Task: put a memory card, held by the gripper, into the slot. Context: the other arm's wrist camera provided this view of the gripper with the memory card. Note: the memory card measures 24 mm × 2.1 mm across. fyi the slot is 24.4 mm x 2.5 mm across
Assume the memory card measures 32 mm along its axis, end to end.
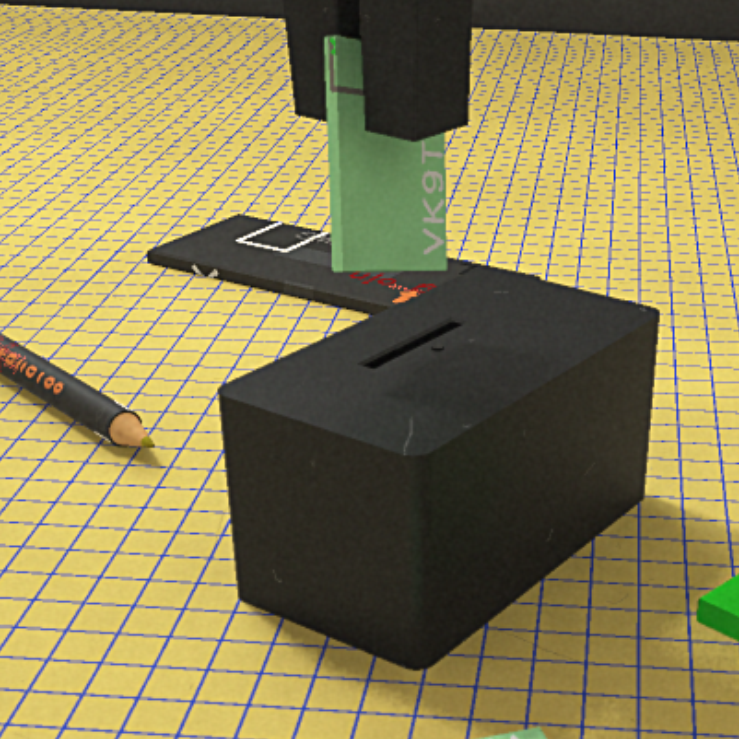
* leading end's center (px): [392, 271]
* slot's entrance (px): [414, 342]
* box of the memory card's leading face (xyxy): [332, 270, 446, 272]
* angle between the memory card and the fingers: 19 deg
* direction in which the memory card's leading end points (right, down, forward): [0.00, 0.97, 0.26]
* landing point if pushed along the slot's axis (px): [393, 352]
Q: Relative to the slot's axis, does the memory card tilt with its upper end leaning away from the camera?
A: yes
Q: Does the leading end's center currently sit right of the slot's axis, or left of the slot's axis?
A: left
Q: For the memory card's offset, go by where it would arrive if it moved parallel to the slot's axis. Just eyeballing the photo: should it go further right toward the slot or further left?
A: It should go further right.
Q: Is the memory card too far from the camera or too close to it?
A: Too close to the camera, by 4 mm.
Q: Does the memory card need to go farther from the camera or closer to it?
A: Farther from the camera, by 4 mm.
